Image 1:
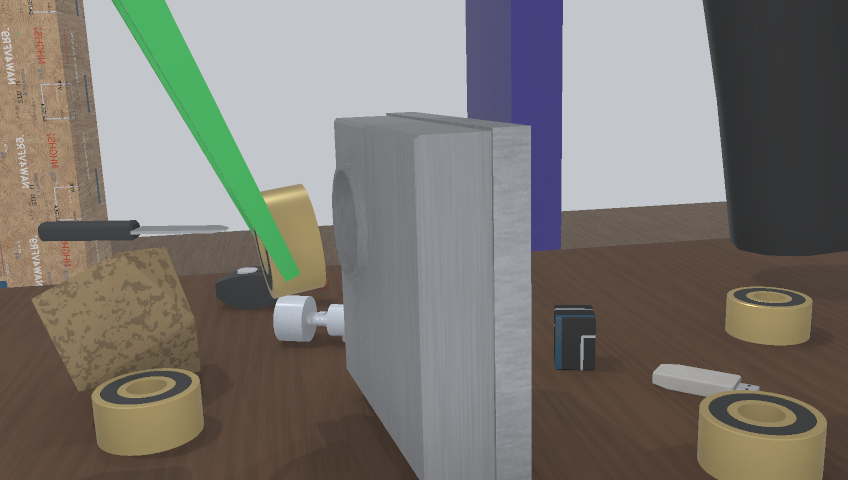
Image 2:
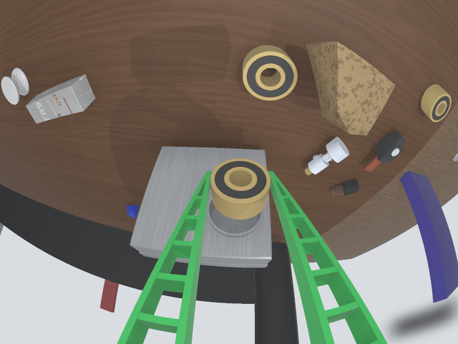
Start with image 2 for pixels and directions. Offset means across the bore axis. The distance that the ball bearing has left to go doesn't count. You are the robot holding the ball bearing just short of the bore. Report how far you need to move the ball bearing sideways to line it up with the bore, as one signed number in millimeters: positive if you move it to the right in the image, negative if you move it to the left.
-2.2 mm

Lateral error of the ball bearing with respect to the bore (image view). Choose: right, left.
Right

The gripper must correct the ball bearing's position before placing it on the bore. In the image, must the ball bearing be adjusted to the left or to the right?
To the left

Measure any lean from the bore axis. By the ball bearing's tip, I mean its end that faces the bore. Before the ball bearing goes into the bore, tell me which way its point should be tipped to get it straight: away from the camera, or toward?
Away

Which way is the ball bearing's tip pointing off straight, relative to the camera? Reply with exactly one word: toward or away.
toward

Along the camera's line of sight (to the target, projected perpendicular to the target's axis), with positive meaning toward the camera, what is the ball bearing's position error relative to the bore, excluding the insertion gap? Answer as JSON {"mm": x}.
{"mm": -3.9}

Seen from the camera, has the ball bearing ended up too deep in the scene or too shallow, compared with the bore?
Too deep
